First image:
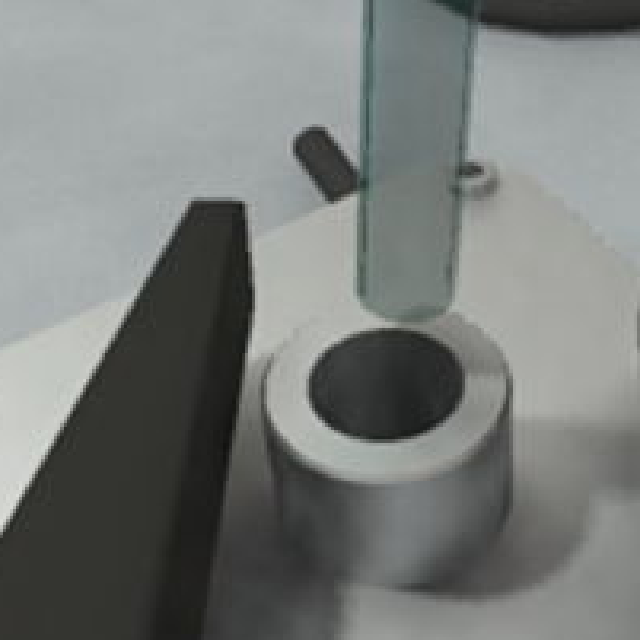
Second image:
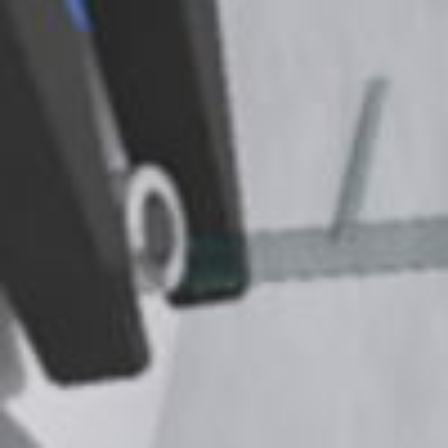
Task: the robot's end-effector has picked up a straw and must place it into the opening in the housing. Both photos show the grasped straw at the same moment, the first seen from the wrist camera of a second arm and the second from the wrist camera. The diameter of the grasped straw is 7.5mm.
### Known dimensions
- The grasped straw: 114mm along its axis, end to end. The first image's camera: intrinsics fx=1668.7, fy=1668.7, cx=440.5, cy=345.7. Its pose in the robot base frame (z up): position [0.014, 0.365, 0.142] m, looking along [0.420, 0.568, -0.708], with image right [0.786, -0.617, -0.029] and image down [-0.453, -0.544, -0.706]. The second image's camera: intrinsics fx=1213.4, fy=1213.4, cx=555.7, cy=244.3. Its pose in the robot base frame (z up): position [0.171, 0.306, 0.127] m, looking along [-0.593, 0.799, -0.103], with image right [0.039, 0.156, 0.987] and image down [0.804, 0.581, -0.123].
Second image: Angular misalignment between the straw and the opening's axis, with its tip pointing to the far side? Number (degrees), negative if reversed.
4
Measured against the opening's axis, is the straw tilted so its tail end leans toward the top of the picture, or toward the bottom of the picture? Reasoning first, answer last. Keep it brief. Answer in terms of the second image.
Tip at (193, 262)
30 mm back along its center line: (390, 246)
If it were straight, that would be at (393, 237)
The difference has a component of 8.3 px toward the bottom of the picture
At about 7.04 px/mm, that's 8.3 / 7.04 = 1.2 mm
Its tail end leans asin(1.2 / 30) = 2° that way, so its tip points toward the top of the picture
Answer: down
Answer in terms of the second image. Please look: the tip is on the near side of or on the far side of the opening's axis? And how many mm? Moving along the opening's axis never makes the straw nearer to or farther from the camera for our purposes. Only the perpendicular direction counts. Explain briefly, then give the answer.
The second image: tip at (193, 262), opening at (158, 228)
The first image: tip at (405, 289), opening at (386, 383)
Let g be the gap along the axis, d the offset away from the second image's camera, and s the offset downward in the second image
s ≈ 5.5 mm
In the second image it looks 4.0 mm out along the axis: 0.92 g + 0.4 d - 0.01 s = 4.0
In the first image it looks 2.0 mm across the axis (right is positive): -0.95 d + 0.3 s = 2.0
Solving: g = 4.6 mm, d = -0.4 mm
Answer: 0.4 mm to the near side
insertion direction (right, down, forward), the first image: [0.03, 0.71, 0.71]
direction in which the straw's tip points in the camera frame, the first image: [-0.05, 0.72, 0.69]
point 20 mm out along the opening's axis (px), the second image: (291, 211)
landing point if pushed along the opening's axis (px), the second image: (163, 266)
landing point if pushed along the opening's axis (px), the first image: (408, 332)
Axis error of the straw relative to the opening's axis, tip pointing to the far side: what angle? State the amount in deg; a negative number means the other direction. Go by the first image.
-1
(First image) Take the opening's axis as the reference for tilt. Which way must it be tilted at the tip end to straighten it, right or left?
right
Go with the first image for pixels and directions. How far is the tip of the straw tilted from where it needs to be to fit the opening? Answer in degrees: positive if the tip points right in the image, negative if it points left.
-5°
